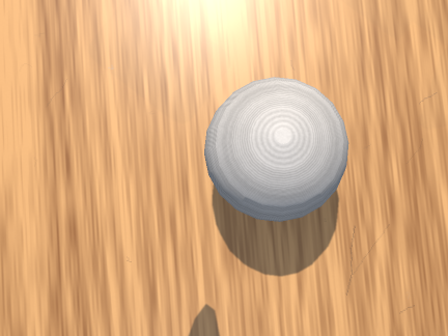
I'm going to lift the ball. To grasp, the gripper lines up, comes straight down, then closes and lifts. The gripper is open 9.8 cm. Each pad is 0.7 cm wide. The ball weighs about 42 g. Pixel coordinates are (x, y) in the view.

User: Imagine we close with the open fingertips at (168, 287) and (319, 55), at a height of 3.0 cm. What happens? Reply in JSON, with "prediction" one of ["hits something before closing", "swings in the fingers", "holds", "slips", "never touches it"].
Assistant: {"prediction": "holds"}
